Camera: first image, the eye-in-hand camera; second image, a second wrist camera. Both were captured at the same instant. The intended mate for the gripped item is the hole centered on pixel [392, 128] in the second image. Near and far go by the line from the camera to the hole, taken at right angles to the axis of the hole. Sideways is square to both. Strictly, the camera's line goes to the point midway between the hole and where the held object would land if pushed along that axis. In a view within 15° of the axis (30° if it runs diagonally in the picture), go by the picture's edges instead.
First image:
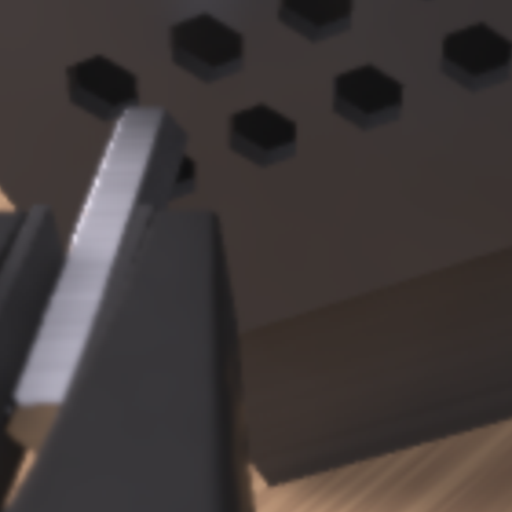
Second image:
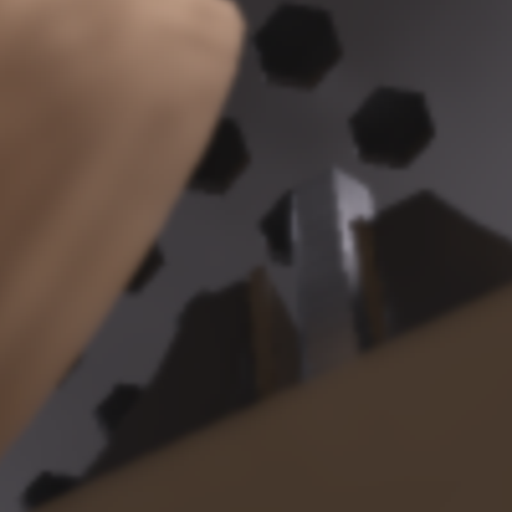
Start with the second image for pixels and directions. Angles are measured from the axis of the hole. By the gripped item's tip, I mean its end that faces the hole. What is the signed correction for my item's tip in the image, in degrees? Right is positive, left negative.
-3°
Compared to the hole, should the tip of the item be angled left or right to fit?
Left.
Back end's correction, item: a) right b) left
a
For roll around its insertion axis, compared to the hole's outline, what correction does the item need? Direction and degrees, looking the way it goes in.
Counterclockwise 23°
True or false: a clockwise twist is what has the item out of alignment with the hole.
True
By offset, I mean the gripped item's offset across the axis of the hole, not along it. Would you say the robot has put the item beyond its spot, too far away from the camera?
Yes
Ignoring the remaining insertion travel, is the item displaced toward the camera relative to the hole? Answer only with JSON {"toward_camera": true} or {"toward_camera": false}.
{"toward_camera": false}
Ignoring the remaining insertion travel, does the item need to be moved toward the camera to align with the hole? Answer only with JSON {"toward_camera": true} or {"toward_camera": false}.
{"toward_camera": true}
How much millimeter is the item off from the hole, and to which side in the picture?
5.5 mm to the left
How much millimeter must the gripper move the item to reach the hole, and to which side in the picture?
5.5 mm to the right
